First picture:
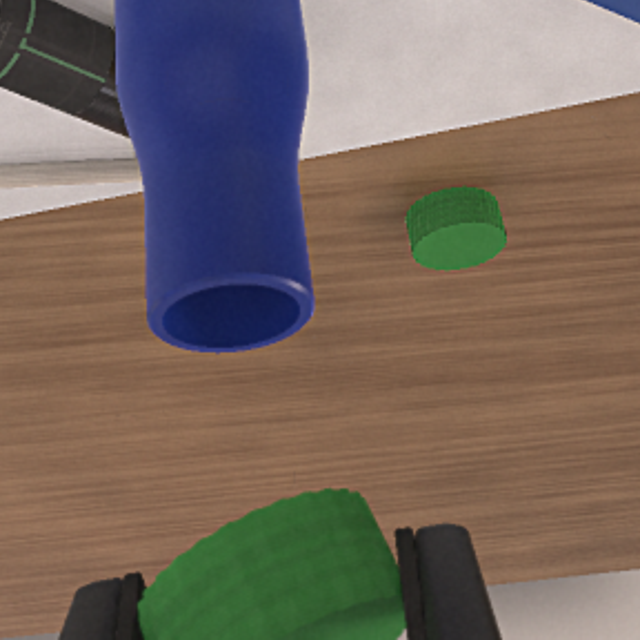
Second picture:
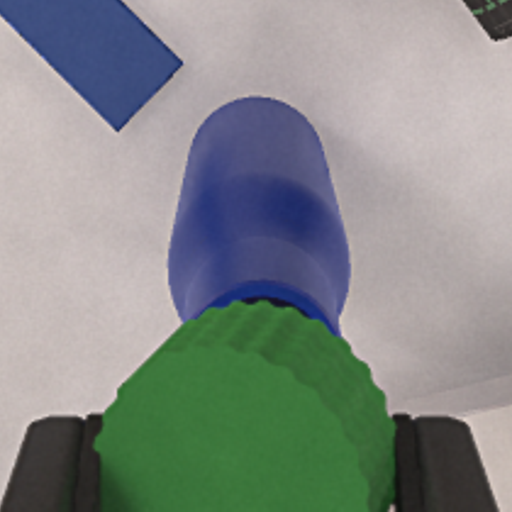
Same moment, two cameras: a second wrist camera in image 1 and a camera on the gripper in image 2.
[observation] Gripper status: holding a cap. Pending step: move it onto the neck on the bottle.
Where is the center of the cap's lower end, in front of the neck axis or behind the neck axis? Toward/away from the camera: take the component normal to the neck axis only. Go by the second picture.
In front
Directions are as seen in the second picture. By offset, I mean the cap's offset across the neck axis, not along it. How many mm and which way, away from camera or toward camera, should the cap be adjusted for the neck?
3.7 mm away from the camera.
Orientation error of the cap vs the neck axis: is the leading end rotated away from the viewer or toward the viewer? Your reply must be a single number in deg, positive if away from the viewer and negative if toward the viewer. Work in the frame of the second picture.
0
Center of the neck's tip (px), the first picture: [231, 317]
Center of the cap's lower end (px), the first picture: [255, 560]
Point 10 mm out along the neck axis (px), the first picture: [237, 397]
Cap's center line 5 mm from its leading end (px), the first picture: [274, 606]
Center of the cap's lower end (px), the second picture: [265, 439]
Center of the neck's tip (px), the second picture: [261, 367]
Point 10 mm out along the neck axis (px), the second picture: [262, 402]
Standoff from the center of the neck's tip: 26.9 mm
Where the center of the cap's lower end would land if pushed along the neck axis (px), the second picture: [262, 336]
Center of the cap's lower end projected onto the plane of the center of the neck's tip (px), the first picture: [237, 329]
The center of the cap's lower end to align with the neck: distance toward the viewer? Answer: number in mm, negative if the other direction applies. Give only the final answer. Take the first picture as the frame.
3.6
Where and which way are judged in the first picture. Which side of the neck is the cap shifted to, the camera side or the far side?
The far side, 3.6 mm.
